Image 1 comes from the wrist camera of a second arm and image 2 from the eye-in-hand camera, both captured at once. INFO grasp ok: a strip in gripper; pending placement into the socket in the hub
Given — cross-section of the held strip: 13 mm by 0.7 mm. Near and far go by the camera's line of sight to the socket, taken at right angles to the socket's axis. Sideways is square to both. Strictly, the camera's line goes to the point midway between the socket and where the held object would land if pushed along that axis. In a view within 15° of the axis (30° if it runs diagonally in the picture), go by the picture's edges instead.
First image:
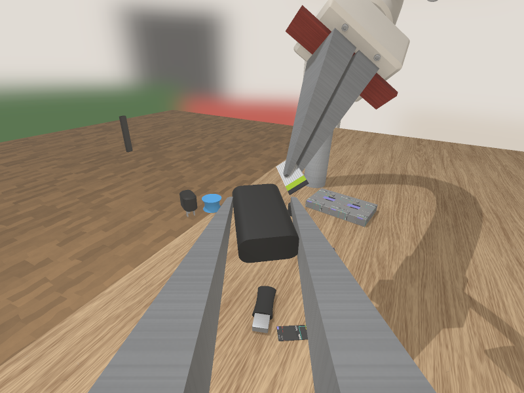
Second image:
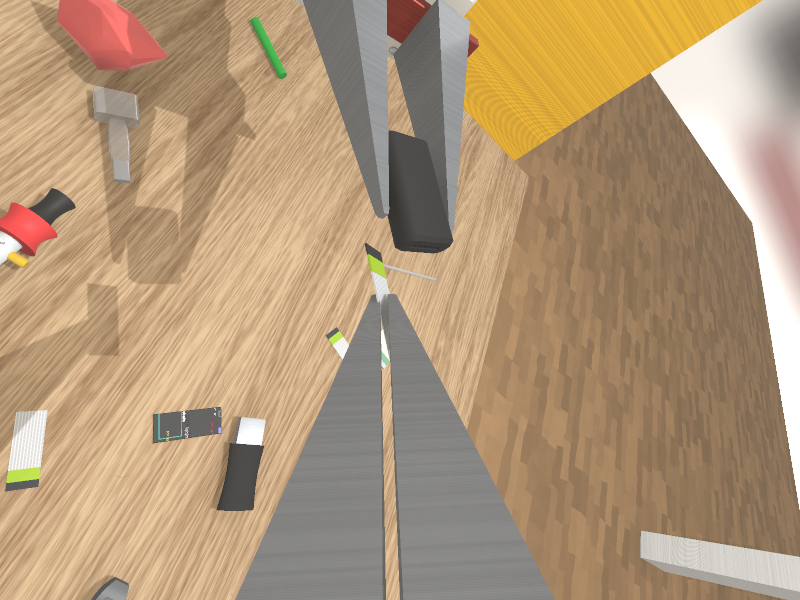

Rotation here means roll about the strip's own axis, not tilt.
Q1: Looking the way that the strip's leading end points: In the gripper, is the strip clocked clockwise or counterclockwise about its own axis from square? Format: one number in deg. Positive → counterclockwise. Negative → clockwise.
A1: 22

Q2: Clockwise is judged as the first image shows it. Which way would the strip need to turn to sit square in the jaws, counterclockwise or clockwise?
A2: Counterclockwise

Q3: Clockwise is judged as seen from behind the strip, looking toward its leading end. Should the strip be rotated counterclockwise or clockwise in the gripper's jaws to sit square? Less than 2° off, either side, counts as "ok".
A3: Clockwise
